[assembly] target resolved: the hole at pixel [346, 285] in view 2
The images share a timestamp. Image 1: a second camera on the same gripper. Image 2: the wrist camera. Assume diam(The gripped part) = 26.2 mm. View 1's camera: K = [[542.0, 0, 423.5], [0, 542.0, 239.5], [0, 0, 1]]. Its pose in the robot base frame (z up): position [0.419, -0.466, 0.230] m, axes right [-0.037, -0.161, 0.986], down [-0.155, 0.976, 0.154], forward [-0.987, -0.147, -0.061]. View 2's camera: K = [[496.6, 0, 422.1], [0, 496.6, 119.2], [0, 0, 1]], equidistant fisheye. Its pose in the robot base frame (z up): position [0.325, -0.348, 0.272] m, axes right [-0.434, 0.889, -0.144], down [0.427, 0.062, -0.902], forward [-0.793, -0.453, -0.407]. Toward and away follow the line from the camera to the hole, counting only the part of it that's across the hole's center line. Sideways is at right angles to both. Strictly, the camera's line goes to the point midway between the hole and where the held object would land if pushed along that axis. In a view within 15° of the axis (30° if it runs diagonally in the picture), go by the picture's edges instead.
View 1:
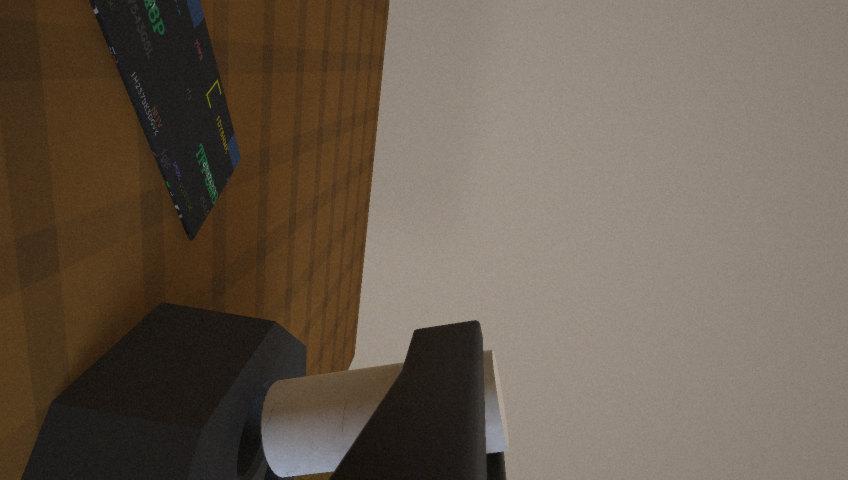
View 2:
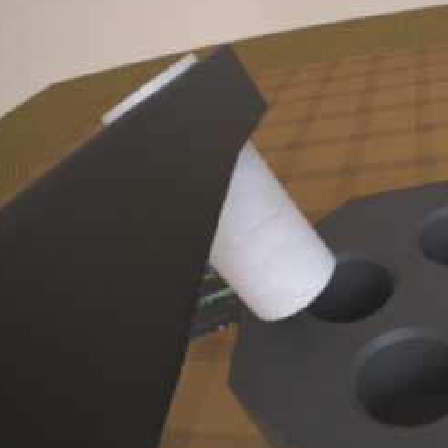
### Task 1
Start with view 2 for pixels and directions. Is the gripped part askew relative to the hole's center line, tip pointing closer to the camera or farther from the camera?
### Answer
closer

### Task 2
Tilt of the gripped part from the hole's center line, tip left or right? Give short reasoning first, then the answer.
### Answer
Tip at x=295, y=285
50 mm back along its center line: x=177, y=132
If it were straight, that would be at x=234, y=112
The difference has a component of 64.4 px left
At about 4.31 px/mm, that's 64.4 / 4.31 = 14.9 mm
Its rear end leans asin(14.9 / 50) = 17° that way, so its tip points right
=> right

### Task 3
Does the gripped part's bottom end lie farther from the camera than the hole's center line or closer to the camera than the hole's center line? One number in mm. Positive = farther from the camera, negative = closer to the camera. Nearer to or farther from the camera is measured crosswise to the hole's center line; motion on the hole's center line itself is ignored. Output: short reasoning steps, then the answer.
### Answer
View 2: tip at x=295, y=285, hole at x=346, y=285
View 1: tip at x=279, y=427, hole at x=258, y=431
Let g be the gap along the axis, d the offset away from view 2's camera, and s the offset to the right in view 2
s ≈ -13.5 mm
In view 2 it looks 3.7 mm out along the axis: 0.76 g + 0.65 d + 0.04 s = 3.7
In view 1 it looks -2.0 mm across the axis (down is positive): -0.88 d + 0.47 s = -2.0
Solving: g = 9.8 mm, d = -4.9 mm
=> -4.9

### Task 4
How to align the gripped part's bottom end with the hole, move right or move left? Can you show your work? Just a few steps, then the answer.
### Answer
Tip at x=295, y=285, hole at x=346, y=285
Gap along the axis ≈ 9.8 mm
Pushed straight in, it lands at x=305, y=311
Its miss has a component of 47.5 px left
Scale that way ≈ 3.53 px/mm
Offset = 47.5 / 3.53 = 13.5 mm
=> right

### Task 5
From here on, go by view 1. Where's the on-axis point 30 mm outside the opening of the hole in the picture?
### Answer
x=353, y=448

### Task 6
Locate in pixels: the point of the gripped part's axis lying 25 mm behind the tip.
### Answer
x=363, y=416

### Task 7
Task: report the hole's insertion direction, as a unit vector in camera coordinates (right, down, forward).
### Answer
[-0.99, -0.15, 0.06]

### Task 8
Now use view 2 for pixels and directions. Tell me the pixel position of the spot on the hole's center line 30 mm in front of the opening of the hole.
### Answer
x=320, y=198

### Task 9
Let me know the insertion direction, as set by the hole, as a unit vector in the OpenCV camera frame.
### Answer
[0.14, 0.90, 0.41]

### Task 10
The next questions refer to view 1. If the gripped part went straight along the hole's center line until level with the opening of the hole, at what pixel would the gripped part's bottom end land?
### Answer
x=246, y=421
